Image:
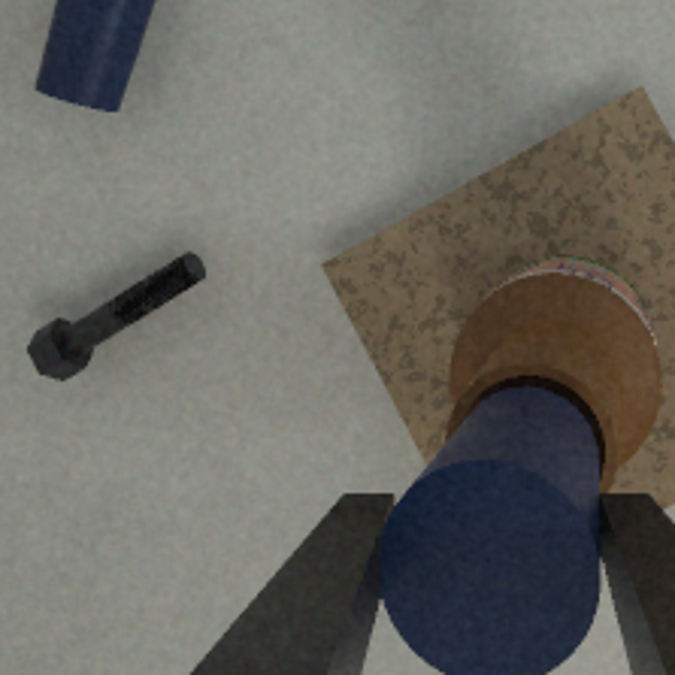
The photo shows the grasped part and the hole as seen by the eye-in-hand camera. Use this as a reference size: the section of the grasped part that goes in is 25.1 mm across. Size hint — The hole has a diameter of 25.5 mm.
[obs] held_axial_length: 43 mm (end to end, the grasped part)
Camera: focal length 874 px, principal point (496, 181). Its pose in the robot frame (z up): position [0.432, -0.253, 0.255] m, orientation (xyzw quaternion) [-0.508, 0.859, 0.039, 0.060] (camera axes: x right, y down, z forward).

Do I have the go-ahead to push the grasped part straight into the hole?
Yes. It's lined up and straight, so guide it straight in.
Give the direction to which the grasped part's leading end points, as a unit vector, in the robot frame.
[-0.01, 0.00, -1.00]
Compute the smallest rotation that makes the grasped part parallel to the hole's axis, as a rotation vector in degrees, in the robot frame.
[0, 0, 0]
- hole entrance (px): (530, 449)
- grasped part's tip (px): (527, 457)
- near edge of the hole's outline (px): (554, 379)
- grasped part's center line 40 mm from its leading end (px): (491, 560)
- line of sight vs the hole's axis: 18 degrees
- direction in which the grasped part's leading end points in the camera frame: [0.14, 0.00, 0.99]
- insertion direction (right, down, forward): [0.14, -0.01, 0.99]
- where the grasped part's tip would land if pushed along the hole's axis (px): (529, 449)
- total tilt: 0 degrees
